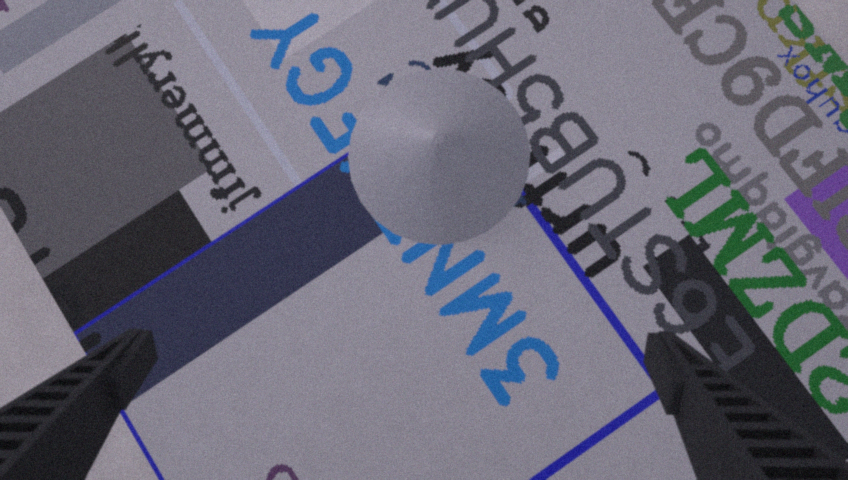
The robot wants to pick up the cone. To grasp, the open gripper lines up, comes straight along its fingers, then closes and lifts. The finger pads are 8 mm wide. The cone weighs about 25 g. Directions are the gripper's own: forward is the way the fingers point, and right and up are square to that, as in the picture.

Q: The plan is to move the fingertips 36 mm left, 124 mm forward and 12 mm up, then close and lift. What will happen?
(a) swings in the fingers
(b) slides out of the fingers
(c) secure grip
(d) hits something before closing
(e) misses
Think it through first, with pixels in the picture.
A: Open fingertips: (181, 123) and (460, 122)
Their height above the table: 15 mm
Way in: a finger hits the cone at (460, 134).
Answer: d

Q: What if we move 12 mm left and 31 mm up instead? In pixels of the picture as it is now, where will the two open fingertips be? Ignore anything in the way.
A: (64, 212) and (599, 211)

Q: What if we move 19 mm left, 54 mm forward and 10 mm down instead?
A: (167, 264) and (523, 265)

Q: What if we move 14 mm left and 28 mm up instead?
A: (59, 223) and (590, 223)

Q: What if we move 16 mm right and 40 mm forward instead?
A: (271, 257) and (665, 258)

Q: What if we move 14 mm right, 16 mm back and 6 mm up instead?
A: (192, 364) and (751, 368)
